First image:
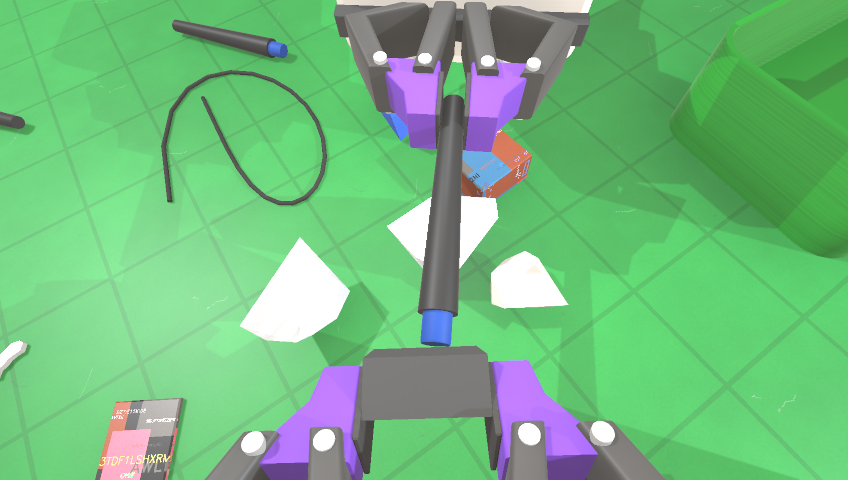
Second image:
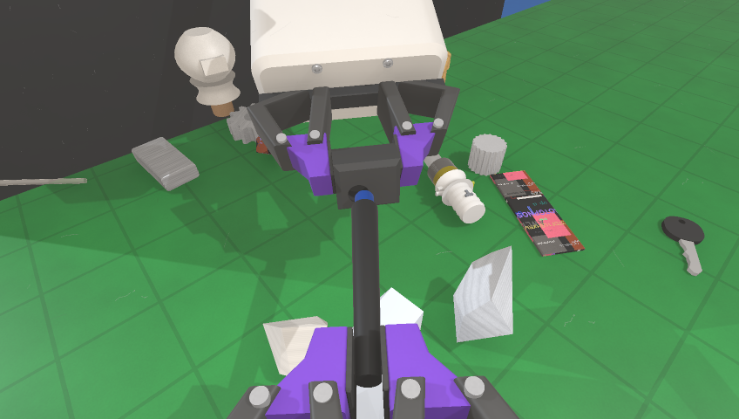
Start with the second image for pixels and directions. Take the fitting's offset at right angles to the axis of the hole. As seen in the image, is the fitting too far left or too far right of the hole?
Too far right
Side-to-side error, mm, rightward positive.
2 mm
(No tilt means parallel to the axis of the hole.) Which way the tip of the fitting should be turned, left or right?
It should be turned to the left.
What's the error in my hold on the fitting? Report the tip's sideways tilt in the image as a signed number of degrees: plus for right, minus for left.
6°
